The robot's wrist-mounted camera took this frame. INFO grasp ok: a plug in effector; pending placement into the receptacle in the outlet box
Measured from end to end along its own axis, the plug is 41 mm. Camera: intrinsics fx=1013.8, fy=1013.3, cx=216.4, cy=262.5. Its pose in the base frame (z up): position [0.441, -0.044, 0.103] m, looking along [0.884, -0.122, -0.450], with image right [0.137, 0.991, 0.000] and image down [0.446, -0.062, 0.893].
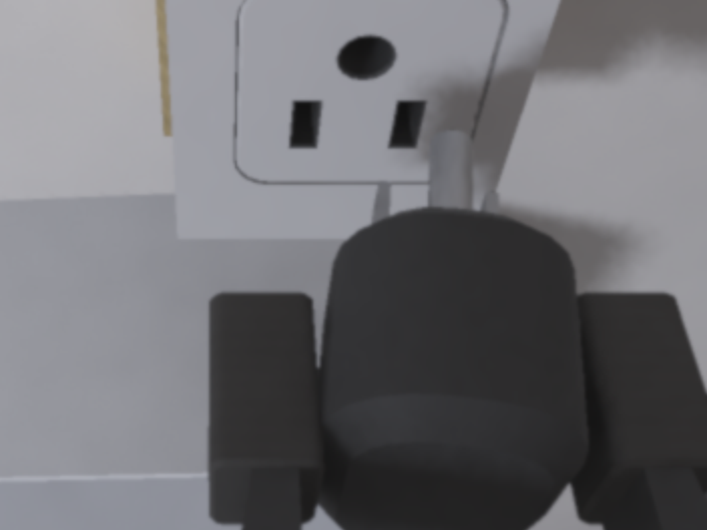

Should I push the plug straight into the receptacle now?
No. Tilt the plug's back end 8.2° to the right, pivoting on its leading end. Shift the plug 8.0 mm to the left and 5.5 mm toward the viewer. Then push it straight in.
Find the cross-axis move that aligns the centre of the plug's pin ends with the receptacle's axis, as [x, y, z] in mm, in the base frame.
[-4.5, -8.5, -0.6]
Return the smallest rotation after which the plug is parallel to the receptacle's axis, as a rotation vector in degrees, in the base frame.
[-8, -2, -1]
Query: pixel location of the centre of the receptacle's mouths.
(360, 95)
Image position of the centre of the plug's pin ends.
(441, 173)
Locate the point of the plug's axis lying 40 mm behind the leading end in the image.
(436, 495)
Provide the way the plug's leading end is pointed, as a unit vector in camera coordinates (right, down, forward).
[0.13, -0.82, 0.56]
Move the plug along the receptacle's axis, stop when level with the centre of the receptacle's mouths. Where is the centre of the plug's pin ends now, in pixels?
(431, 115)
